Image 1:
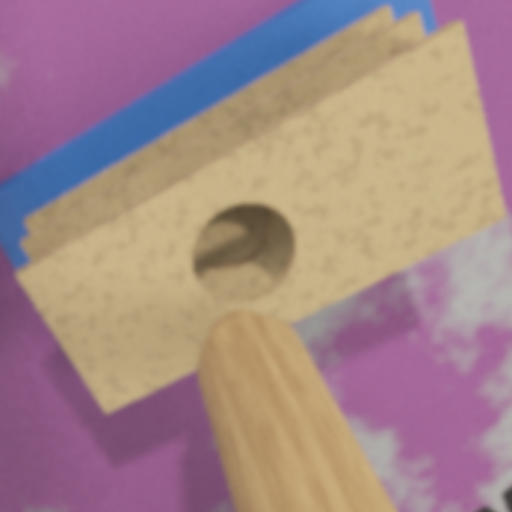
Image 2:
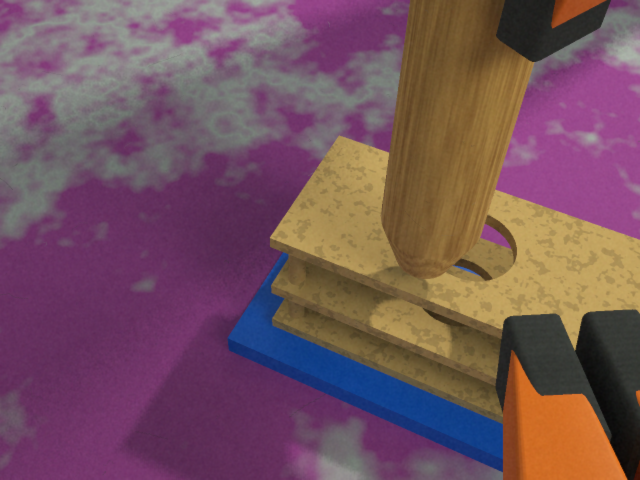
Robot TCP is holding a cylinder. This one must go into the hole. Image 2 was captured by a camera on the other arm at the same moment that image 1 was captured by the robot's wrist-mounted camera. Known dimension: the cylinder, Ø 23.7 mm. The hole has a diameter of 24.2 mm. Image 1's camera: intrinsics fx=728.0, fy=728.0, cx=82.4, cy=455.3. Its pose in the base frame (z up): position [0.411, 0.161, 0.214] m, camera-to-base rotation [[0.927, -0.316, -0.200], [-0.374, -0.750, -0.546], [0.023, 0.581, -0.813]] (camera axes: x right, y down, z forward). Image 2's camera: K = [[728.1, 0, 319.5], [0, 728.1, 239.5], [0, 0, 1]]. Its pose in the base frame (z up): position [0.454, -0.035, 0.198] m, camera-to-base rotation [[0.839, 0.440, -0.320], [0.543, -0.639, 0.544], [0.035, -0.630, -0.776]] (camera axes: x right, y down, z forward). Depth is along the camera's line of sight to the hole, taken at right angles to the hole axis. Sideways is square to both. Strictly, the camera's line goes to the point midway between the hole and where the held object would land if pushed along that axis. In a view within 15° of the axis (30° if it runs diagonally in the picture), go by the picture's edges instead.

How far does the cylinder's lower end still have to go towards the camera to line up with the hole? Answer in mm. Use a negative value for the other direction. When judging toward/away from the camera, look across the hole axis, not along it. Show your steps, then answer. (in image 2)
Image 2: leading end at [423, 256], hole at [471, 244]
Image 1: leading end at [237, 335], hole at [243, 254]
Let g be the gap along the axis, d the offset away from image 2's camera, and s the offset to the right in image 2
s ≈ -10.7 mm
In image 2 it looks -6.4 mm out along the axis: 0.65 g + 0.76 d + 0.03 s = -6.4
In image 1 it looks 15.5 mm out along the axis: 0.41 g - 0.91 d - 0.04 s = 15.5
Solving: g = 6.6 mm, d = -13.6 mm
Answer: -13.6
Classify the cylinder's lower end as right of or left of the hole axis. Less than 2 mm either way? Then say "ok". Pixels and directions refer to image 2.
left
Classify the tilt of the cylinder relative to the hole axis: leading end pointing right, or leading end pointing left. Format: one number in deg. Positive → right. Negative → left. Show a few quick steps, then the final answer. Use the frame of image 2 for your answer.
Leading end at [423, 256]
50 mm back along its center line: [458, 99]
If it were straight, that would be at [460, 99]
The difference has a component of 2.5 px left
At about 5.18 px/mm, that's 2.5 / 5.18 = 0.5 mm
Its tail end leans asin(0.5 / 50) = 1° that way, so its leading end points right
Answer: 1
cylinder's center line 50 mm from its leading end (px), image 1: [289, 459]
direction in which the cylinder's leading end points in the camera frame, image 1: [-0.02, -0.59, 0.81]
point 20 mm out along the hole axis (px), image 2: [487, 192]
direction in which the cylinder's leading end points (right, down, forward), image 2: [-0.03, 0.63, 0.77]
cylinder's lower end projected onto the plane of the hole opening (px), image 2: [419, 272]
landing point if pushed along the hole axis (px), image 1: [232, 323]
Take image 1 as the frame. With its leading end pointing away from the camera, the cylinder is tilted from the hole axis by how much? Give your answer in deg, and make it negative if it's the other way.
0
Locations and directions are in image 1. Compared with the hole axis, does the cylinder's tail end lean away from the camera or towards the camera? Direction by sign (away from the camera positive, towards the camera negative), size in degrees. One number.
0
